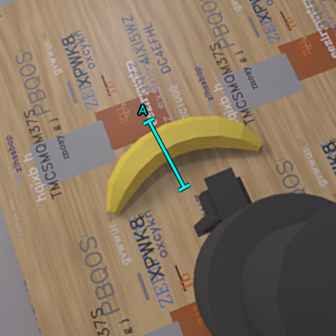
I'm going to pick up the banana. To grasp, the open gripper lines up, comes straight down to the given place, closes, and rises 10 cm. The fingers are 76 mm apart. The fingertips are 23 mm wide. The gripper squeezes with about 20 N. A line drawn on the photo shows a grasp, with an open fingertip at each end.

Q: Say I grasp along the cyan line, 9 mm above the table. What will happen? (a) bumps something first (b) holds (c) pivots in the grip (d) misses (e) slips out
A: b
